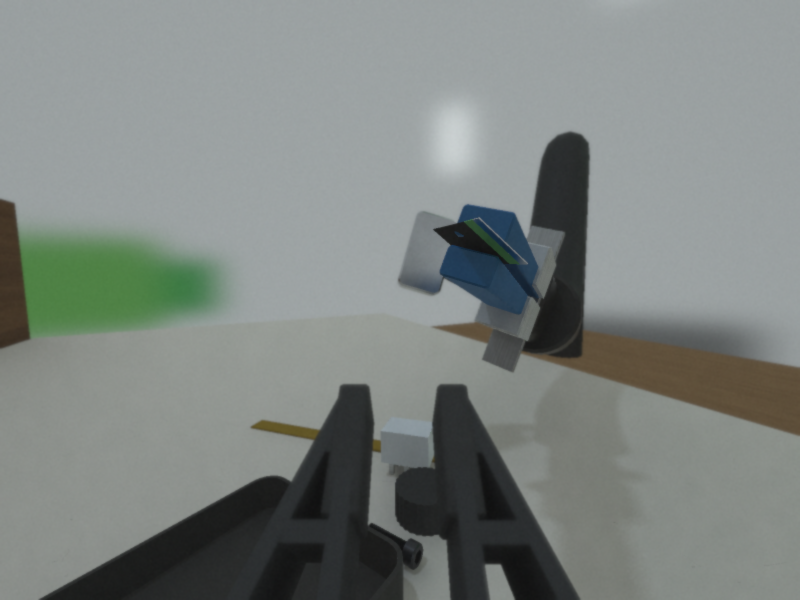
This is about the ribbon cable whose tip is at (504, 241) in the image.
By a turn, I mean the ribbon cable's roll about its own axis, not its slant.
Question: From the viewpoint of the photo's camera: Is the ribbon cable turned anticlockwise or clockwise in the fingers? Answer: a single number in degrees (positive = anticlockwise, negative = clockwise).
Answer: -16
